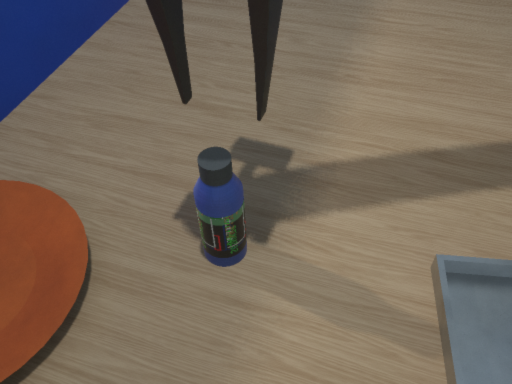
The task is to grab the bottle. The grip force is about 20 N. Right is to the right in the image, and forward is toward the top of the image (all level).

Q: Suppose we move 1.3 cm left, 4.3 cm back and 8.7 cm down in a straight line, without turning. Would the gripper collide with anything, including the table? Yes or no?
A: No
